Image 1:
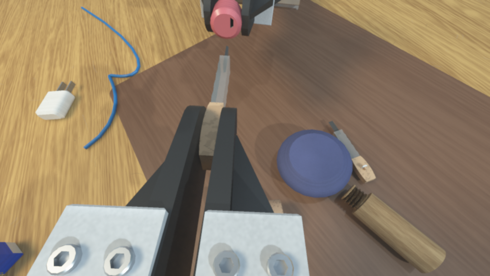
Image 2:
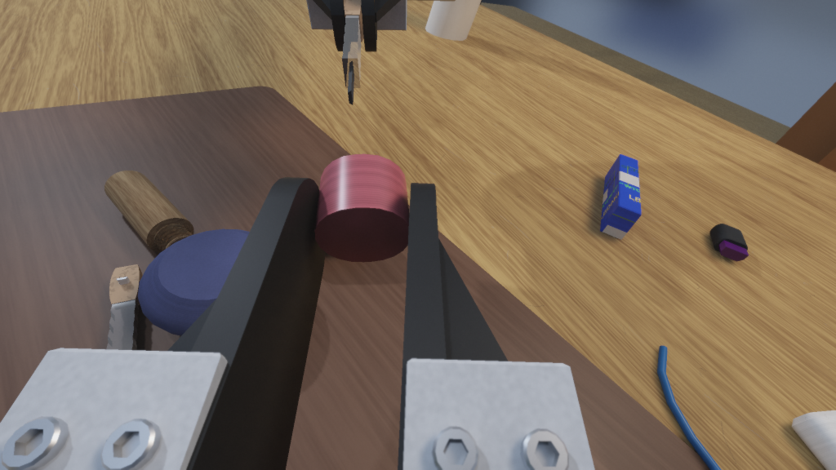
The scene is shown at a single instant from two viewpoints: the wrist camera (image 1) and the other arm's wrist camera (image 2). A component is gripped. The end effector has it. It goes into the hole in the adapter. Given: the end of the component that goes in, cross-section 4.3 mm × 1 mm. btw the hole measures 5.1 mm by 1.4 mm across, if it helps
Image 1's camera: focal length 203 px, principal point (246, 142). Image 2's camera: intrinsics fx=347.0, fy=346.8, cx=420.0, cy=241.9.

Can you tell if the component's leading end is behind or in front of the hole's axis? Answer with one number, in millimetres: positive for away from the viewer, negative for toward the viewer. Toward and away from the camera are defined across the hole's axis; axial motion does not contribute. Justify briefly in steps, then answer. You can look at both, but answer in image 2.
Image 2: tip at (350, 98), hole at (346, 173)
Image 1: tip at (227, 49), hole at (231, 23)
Let g be the gap along the axis, d the offset away from image 2's camera, and s the offset to the right in image 2
s ≈ 0.0 mm
In image 2 it looks 19.1 mm out along the axis: 0.67 g - 0.74 d = 19.1
In image 1 it looks 11.2 mm out along the axis: 0.39 g + 0.87 d + 0.31 s = 11.2
Solving: g = 28.6 mm, d = 0.1 mm
So: 0.1
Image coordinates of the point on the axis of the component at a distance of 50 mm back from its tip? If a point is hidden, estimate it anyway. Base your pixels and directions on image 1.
(214, 130)
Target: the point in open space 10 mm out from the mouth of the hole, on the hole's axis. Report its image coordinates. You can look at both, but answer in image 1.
(230, 31)
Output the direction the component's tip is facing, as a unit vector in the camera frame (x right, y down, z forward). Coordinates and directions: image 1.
[0.03, -0.80, 0.60]
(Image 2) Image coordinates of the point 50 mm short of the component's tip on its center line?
(354, 17)
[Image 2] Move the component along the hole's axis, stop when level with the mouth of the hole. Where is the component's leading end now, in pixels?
(346, 173)
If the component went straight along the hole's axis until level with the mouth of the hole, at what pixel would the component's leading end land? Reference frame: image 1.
(231, 23)
